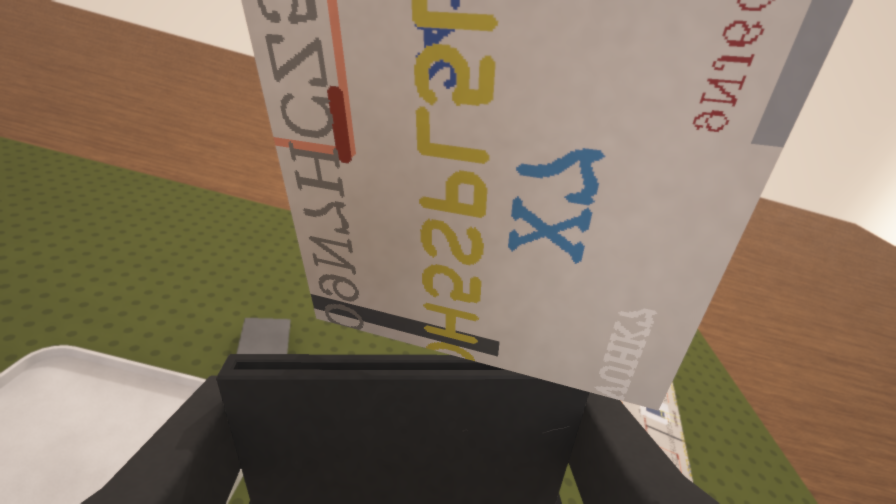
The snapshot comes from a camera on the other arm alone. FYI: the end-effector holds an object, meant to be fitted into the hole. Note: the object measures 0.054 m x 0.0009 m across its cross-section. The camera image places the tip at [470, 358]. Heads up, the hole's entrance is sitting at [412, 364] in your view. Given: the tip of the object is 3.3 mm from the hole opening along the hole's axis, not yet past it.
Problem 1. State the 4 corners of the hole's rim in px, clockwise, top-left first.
[241, 360], [572, 361], [575, 368], [237, 368]

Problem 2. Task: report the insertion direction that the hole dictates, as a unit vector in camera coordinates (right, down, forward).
[-0.06, 0.87, 0.49]

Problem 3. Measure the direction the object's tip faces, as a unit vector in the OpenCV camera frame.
[-0.01, 0.82, 0.58]

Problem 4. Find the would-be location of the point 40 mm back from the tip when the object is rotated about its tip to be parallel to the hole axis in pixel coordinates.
[500, 81]

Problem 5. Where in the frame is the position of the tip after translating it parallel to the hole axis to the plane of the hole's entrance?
[468, 374]

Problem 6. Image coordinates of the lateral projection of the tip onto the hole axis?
[412, 348]

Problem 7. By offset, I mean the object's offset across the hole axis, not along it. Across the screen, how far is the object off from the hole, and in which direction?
9.0 mm to the right

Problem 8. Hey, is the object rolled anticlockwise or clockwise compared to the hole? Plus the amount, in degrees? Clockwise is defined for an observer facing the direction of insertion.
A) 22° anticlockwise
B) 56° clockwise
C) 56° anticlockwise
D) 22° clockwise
D

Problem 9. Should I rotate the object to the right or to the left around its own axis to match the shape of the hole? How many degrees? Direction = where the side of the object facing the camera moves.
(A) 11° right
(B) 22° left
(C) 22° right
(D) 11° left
C

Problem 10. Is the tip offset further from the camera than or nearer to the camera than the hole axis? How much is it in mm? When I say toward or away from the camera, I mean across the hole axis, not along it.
Nearer, 1.3 mm

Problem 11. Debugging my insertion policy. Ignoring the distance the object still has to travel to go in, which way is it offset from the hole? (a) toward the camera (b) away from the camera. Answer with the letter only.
a

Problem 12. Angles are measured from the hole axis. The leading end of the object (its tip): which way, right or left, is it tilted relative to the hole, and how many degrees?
Right, 3°

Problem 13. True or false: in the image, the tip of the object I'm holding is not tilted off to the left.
True

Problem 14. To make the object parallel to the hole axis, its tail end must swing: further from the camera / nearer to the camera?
Further

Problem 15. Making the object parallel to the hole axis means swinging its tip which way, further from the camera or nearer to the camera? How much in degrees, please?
Nearer, 6°
